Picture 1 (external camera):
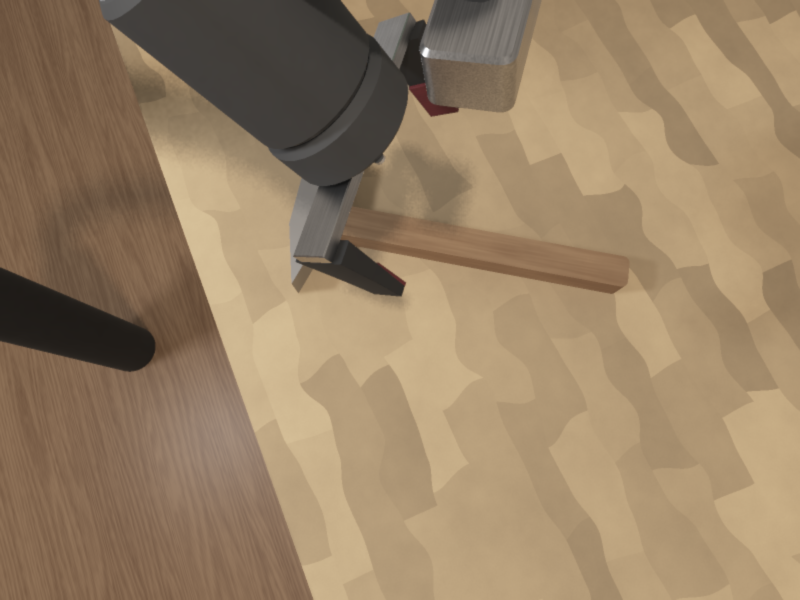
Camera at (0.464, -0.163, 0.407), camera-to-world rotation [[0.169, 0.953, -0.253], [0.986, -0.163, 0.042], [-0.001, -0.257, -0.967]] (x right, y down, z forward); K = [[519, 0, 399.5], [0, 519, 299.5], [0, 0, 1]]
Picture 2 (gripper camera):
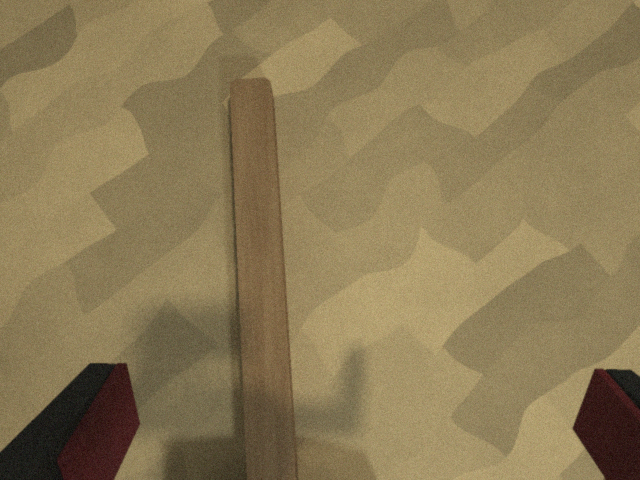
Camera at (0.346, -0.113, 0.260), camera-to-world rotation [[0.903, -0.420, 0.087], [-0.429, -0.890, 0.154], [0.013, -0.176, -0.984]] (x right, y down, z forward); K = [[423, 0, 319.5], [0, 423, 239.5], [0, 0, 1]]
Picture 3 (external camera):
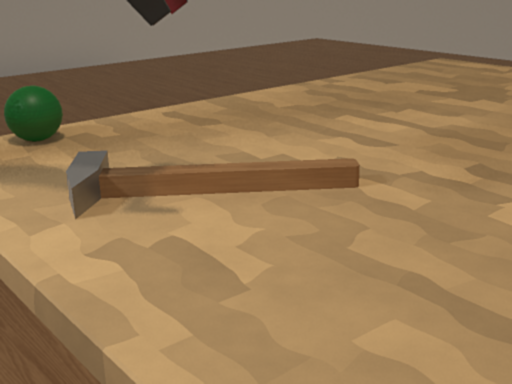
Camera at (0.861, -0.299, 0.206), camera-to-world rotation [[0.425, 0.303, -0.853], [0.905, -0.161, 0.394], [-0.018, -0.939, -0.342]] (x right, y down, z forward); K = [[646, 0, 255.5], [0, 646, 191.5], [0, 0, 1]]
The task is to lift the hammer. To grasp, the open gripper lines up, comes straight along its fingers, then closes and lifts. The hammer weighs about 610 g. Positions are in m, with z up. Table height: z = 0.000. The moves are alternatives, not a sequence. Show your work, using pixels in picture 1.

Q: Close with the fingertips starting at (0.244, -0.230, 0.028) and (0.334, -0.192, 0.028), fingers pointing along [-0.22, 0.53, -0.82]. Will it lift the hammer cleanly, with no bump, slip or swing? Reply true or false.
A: Open fingertips: (273, 174) and (334, 270)
Their height above the table: 0.028 m
Way in: clear.
The fingers overlap it by 0.006 m from their tips.
They meet a corner or a slope.
That's too steep for friction to hold.
Answer: false

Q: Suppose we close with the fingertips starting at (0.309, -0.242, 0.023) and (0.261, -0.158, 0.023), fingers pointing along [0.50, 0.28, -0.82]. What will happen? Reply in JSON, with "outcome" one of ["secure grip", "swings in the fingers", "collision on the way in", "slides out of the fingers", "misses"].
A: Open fingertips: (268, 253) and (364, 182)
Their height above the table: 0.023 m
Way in: clear.
The fingers overlap it by 0.013 m from their tips.
They meet a corner or a slope.
That's too steep for friction to hold.
Answer: {"outcome": "slides out of the fingers"}
